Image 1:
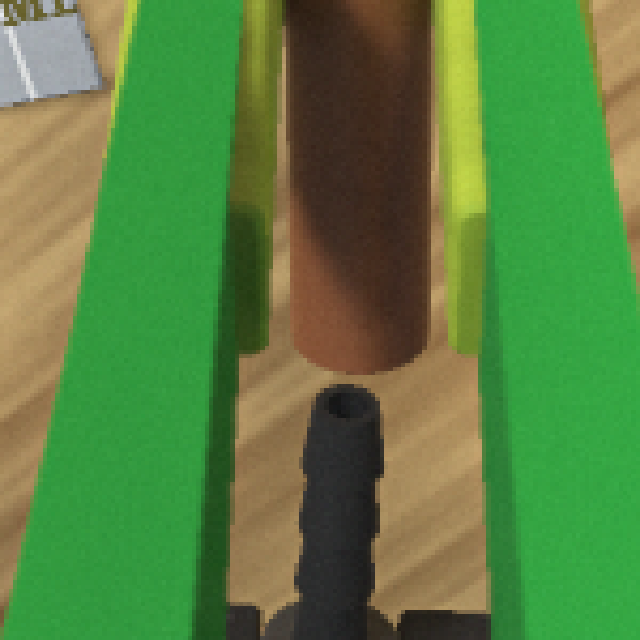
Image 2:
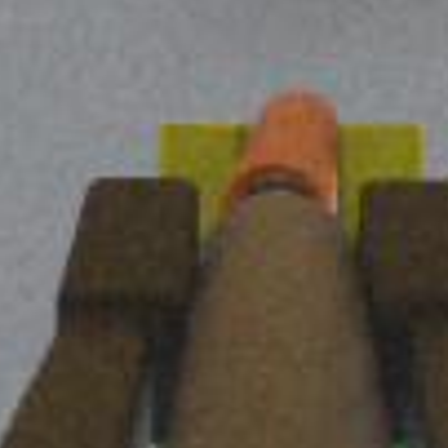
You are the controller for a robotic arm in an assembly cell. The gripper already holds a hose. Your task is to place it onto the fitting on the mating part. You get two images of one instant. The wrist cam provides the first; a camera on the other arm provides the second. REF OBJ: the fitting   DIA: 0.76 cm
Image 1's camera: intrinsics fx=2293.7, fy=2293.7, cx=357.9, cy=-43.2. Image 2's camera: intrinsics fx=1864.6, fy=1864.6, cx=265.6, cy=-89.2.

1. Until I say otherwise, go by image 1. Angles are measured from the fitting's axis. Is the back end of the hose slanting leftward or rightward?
It slants leftward.
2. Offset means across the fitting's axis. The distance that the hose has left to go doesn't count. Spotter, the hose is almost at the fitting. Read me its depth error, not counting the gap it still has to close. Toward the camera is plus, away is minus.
+3 mm
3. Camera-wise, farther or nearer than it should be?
Nearer
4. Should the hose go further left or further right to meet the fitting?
left
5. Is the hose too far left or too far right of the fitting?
right
